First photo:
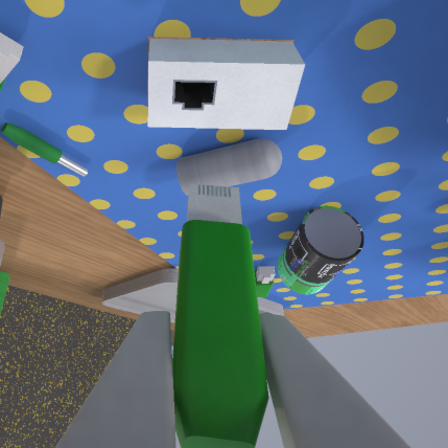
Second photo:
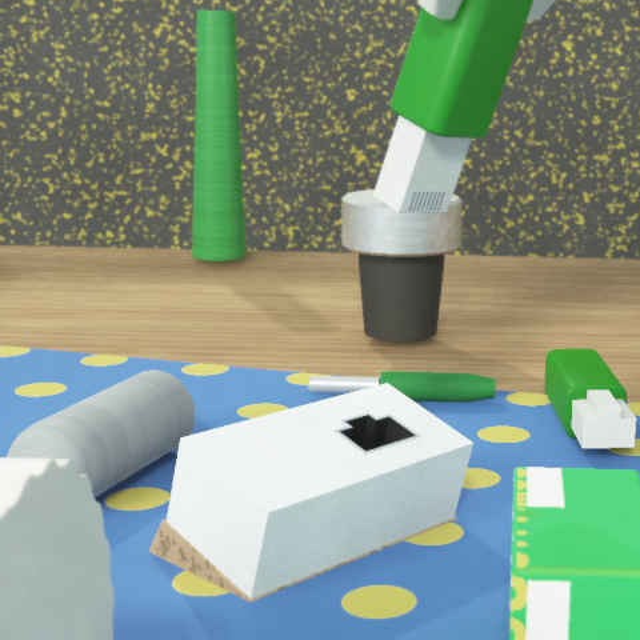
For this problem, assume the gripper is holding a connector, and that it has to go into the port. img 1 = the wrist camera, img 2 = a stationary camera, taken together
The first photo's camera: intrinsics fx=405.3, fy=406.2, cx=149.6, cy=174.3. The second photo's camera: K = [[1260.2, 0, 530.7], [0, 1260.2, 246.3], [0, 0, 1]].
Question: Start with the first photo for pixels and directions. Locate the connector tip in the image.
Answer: (212, 195)
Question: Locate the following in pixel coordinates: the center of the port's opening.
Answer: (194, 92)
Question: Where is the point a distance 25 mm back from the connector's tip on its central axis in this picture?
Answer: (214, 279)
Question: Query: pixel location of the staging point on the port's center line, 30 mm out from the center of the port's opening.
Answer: (200, 150)
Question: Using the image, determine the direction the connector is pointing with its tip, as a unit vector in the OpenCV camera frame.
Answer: [0.11, -0.62, 0.78]
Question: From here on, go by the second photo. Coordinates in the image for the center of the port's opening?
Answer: (377, 433)
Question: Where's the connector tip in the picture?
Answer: (409, 205)
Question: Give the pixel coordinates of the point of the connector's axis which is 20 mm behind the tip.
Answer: (446, 95)
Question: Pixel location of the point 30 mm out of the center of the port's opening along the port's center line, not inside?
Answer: (412, 284)
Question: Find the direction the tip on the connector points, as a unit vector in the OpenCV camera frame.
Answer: [-0.33, 0.89, 0.30]
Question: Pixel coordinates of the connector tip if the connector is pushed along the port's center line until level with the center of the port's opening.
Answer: (359, 429)
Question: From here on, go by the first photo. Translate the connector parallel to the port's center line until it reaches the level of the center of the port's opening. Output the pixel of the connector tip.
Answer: (200, 99)
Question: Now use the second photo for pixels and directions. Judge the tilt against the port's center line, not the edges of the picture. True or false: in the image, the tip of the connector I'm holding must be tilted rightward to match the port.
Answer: True
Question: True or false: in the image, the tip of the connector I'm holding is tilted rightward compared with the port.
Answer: False
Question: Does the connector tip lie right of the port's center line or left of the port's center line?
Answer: Left
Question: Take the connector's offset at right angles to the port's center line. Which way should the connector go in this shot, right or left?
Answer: It should go right.
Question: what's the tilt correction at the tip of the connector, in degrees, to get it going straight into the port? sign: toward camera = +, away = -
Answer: -2°
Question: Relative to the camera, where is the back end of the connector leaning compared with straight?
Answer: Away from the camera
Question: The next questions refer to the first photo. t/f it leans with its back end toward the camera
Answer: true
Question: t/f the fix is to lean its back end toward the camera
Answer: false
